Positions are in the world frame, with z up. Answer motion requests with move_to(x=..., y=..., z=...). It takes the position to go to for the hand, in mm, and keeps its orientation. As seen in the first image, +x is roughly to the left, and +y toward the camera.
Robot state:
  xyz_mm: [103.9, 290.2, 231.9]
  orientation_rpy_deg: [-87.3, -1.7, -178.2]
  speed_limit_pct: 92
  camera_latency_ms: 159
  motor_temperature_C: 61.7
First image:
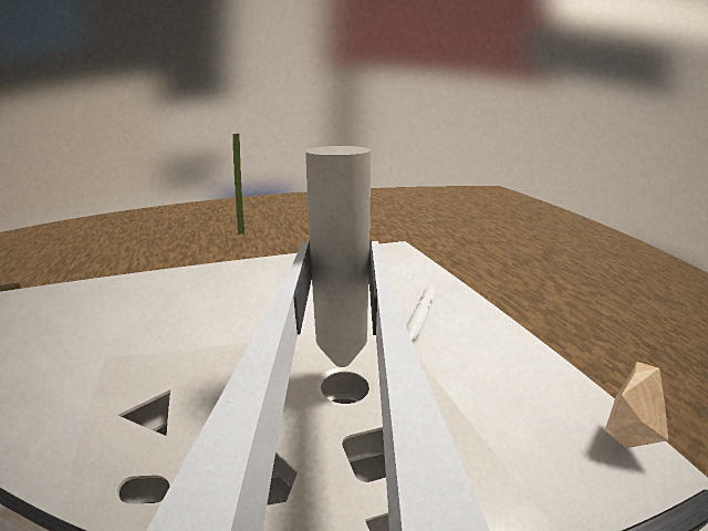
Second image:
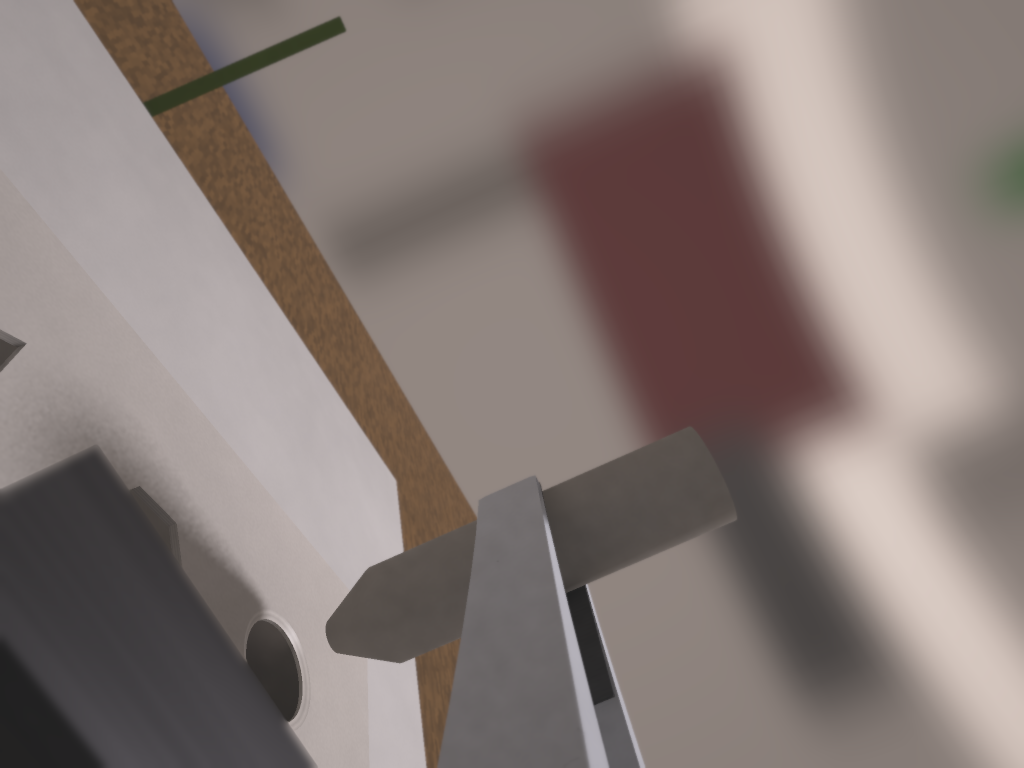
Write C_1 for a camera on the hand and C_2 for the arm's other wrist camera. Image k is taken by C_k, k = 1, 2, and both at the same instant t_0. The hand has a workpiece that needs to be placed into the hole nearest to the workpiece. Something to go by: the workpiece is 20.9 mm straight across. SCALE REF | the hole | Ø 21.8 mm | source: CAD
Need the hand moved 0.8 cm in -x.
move_to(x=95.9, y=290.2, z=231.9)
